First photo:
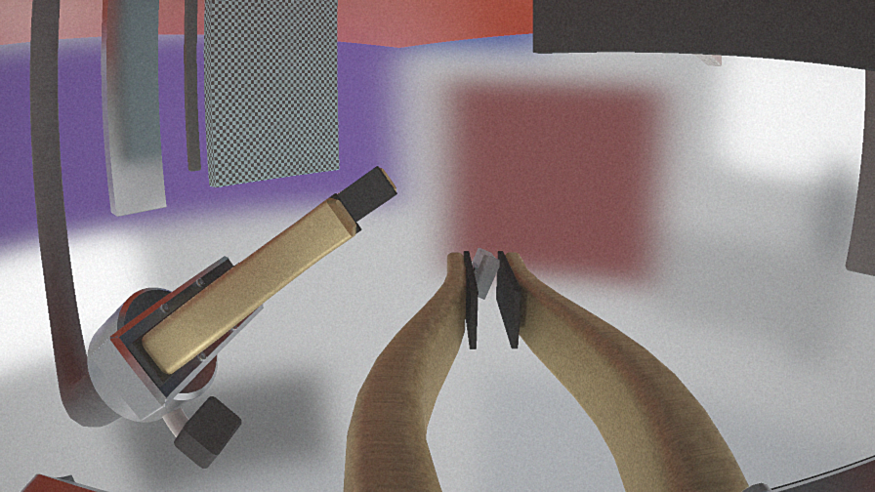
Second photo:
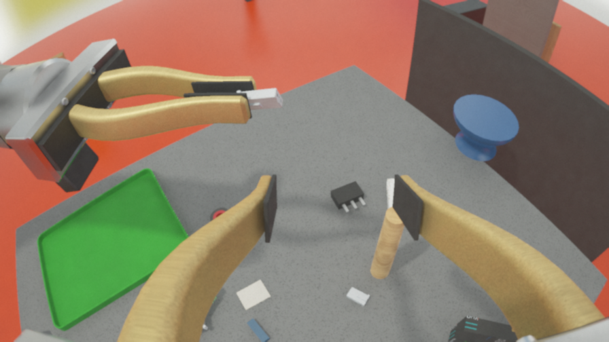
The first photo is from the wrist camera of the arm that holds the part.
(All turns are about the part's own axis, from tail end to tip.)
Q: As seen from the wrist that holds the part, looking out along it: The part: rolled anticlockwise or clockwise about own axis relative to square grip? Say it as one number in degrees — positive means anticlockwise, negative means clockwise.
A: -22.6
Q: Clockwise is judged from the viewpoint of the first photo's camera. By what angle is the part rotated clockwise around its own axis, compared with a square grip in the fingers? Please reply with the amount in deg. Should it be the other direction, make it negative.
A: 22.6
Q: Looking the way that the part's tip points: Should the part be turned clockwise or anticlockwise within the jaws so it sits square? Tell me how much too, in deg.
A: 22.6° anticlockwise
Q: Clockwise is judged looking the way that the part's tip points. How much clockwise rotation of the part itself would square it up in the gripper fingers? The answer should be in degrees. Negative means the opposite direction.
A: -22.6
